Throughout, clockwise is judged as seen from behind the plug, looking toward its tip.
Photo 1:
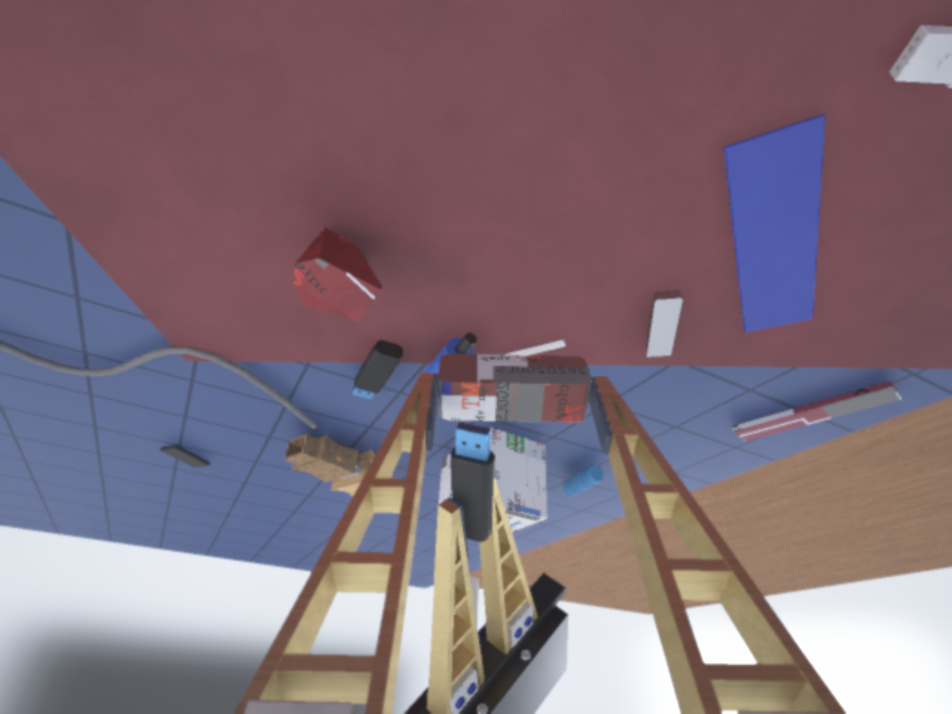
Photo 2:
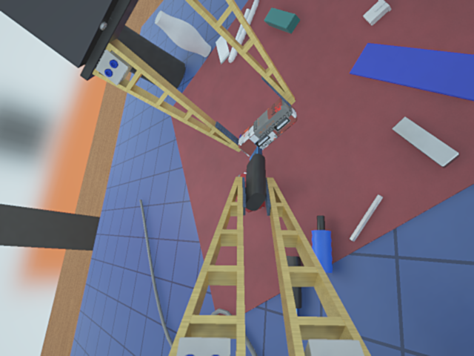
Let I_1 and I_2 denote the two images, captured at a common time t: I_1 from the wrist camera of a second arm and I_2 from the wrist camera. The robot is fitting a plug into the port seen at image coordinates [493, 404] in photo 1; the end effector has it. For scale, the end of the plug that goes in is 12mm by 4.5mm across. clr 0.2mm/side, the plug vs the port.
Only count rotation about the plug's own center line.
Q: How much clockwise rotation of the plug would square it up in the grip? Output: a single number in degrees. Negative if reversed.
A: -25
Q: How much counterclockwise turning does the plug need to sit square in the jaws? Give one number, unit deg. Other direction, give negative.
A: 25
